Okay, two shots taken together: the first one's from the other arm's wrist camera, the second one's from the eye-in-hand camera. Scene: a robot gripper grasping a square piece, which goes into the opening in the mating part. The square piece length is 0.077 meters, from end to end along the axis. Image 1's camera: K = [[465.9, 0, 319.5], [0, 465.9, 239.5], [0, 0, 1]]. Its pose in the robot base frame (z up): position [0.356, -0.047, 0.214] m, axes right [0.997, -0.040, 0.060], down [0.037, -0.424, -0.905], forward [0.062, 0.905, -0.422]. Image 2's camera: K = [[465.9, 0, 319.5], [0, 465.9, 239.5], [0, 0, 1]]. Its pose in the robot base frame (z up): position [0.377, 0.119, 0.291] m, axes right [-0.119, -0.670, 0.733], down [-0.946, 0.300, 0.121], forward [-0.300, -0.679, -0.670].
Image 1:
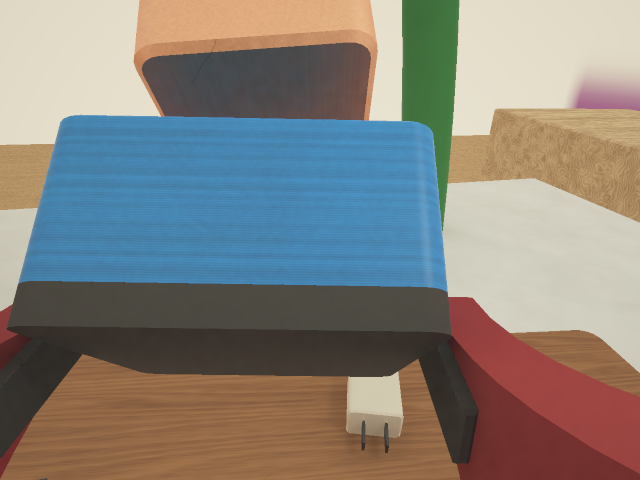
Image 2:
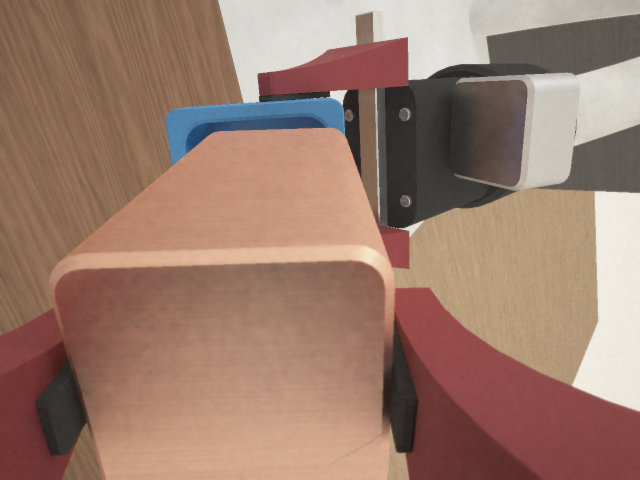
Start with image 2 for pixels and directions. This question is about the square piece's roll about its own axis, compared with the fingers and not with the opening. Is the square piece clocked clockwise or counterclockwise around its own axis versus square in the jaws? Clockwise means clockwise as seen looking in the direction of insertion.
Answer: counterclockwise

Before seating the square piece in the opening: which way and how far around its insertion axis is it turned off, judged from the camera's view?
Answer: clockwise 2°

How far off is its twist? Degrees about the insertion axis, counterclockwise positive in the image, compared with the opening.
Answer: -2

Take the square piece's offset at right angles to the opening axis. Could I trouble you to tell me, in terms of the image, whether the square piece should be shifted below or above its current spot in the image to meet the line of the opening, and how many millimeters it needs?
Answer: Below, 1.1 mm

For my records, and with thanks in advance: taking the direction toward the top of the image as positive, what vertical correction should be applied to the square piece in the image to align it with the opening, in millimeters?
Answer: -1.1 mm

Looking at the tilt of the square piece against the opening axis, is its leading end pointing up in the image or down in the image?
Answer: up
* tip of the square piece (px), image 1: (268, 122)
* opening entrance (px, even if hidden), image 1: (263, 202)
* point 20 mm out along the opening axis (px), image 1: (269, 111)
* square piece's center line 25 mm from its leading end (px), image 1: (263, 17)
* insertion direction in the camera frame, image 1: [-0.01, 0.93, -0.37]
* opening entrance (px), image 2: (262, 192)
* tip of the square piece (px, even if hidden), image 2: (279, 198)
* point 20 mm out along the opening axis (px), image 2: (254, 208)
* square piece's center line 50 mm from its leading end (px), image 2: (259, 286)
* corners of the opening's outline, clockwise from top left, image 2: (181, 124), (328, 114), (336, 254), (201, 263)
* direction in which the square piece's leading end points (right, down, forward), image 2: [-0.01, -0.38, 0.92]
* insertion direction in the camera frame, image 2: [-0.01, -0.30, 0.95]
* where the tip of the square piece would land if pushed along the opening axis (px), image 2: (282, 188)
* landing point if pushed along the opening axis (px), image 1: (264, 186)
